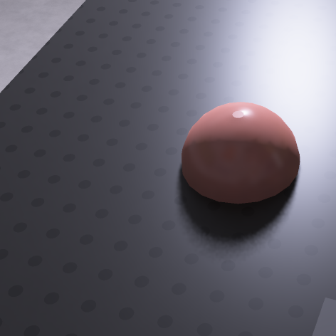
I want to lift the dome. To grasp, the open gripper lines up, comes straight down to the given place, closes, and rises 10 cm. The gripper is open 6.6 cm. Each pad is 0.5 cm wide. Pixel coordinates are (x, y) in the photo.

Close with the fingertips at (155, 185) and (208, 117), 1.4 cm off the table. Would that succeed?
No
